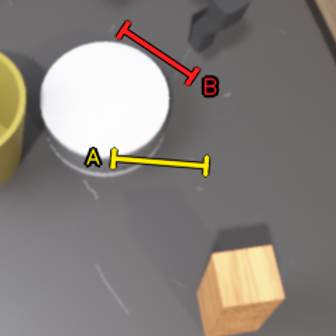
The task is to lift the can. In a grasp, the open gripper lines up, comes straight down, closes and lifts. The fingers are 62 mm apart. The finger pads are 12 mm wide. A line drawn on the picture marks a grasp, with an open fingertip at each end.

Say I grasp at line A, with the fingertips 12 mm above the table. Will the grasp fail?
Yes.
